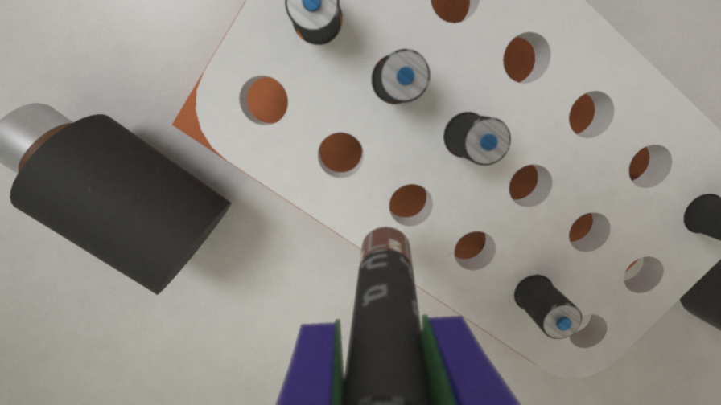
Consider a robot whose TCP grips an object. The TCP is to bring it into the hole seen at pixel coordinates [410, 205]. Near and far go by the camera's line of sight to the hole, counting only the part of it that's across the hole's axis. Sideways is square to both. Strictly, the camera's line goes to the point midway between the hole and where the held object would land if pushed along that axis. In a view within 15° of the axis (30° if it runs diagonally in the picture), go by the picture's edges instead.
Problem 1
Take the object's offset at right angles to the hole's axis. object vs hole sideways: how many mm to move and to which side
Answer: 9.6 mm, right

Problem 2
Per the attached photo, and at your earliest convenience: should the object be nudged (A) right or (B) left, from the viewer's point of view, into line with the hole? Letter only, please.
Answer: A

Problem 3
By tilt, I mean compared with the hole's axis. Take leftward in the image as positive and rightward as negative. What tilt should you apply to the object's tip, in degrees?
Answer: 7°

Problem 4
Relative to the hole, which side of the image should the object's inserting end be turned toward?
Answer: Left
